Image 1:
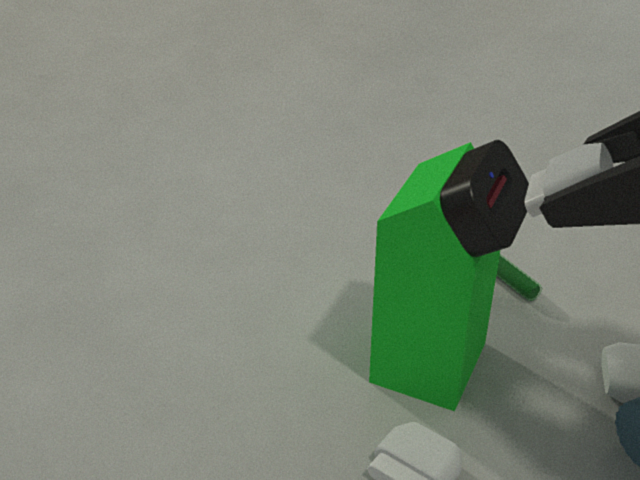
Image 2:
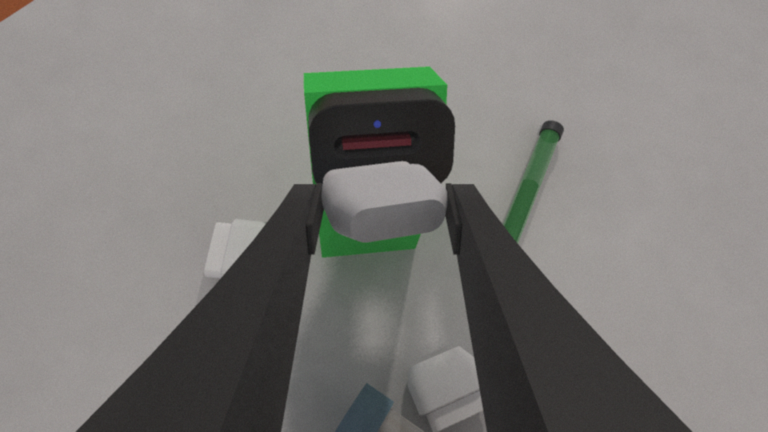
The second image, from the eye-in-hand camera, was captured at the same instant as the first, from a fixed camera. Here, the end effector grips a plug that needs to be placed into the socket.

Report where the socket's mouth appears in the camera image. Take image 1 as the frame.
(499, 190)

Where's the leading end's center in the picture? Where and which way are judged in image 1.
(532, 195)

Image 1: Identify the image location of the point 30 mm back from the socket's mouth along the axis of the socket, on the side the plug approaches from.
(579, 161)

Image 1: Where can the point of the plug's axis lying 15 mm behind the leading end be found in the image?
(574, 177)

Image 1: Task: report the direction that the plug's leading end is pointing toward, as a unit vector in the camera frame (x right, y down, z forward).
[-0.78, 0.36, 0.52]

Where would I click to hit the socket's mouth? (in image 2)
(377, 145)

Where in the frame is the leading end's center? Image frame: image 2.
(368, 176)

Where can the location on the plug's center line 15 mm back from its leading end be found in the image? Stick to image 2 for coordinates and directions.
(384, 200)

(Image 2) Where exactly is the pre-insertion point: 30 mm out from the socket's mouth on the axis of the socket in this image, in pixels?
(394, 191)

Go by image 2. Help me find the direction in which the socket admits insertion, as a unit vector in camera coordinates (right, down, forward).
[-0.14, -0.49, 0.86]

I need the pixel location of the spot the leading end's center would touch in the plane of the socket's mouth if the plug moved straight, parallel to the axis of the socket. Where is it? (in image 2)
(363, 159)

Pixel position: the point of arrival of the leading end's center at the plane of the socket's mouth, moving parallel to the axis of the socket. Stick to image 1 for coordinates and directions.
(502, 206)

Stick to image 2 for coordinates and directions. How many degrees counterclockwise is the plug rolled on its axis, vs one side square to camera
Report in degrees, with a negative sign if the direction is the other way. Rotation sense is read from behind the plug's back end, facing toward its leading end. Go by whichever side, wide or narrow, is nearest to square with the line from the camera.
-30

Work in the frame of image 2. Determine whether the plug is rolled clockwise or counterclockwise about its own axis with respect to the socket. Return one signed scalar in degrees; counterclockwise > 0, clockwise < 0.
-1

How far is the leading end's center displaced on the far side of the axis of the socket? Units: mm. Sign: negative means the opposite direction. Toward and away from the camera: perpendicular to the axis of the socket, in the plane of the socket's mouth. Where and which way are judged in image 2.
3.0

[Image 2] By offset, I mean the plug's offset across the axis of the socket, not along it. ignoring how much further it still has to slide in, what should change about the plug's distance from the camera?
make it closer

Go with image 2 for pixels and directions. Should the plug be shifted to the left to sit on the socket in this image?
No

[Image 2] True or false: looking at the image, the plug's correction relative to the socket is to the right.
True

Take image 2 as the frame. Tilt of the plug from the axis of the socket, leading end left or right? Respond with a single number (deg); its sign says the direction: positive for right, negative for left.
-9

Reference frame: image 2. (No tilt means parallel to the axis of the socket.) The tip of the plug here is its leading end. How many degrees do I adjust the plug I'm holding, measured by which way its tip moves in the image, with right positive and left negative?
9°
